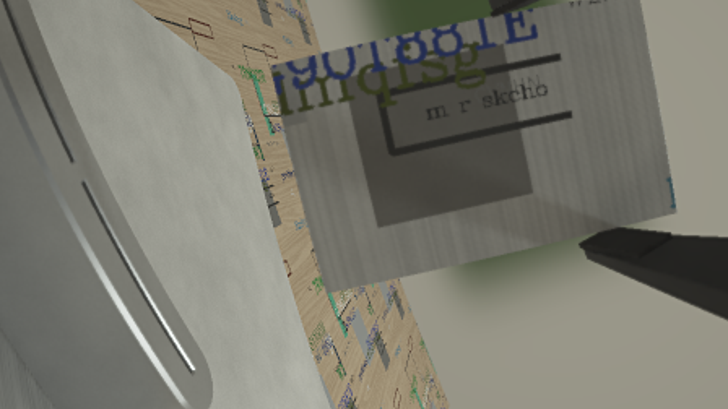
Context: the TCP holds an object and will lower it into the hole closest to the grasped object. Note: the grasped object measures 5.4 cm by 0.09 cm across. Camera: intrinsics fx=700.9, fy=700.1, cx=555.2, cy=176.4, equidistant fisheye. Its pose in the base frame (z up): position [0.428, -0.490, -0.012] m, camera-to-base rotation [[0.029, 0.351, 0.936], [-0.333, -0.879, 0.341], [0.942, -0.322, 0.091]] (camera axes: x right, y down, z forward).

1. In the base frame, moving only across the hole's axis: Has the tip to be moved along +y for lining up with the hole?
no

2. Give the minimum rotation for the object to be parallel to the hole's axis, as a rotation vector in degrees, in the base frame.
[-5, -5, 0]

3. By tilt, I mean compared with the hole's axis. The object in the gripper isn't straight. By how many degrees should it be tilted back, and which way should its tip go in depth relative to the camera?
2°, tip away from the camera

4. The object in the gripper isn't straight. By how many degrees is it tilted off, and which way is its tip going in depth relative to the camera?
2°, tip toward the camera

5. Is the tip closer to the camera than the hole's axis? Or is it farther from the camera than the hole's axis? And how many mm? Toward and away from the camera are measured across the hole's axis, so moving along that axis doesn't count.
farther, 5.2 mm

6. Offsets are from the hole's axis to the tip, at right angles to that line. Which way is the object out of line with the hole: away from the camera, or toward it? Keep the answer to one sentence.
It is out of line away from the camera.
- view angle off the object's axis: 77°
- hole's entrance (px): [138, 283]
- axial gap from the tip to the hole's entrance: 45.2 mm
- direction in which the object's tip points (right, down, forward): [-0.97, 0.22, -0.14]
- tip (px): [296, 181]

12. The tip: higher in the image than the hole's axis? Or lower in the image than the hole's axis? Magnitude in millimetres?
higher, 9.6 mm

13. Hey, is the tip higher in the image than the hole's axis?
yes

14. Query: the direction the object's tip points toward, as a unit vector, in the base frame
[-0.08, 0.08, -0.99]

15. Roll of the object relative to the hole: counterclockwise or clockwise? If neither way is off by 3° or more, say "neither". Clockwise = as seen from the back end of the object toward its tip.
clockwise
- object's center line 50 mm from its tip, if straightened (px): [503, 110]

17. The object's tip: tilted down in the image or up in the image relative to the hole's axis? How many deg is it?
up, 6°

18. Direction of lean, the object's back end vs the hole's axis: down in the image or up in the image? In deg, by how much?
down, 6°

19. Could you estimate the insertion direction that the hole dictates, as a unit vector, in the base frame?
[0.00, 0.00, -1.00]
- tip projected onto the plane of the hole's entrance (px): [134, 241]
